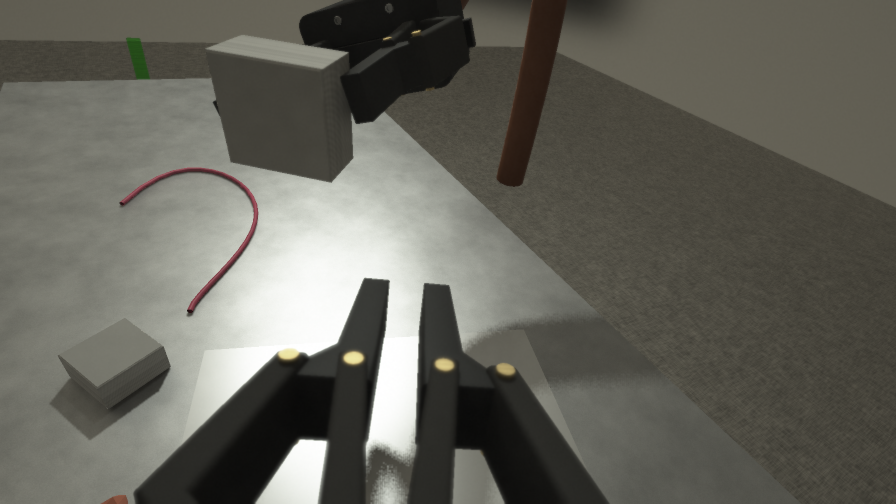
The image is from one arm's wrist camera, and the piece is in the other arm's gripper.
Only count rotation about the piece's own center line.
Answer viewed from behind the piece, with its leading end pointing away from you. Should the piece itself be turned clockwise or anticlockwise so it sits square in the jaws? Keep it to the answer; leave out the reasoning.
clockwise
